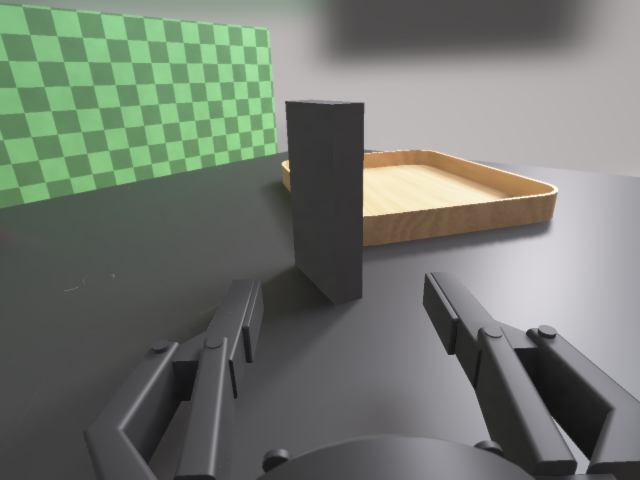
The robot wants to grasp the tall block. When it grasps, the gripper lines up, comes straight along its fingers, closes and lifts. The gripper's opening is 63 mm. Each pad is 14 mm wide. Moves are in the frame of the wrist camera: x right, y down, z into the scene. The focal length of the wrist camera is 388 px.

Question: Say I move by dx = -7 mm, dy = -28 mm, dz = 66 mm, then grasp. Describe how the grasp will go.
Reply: It's held firmly, and lifts cleanly.
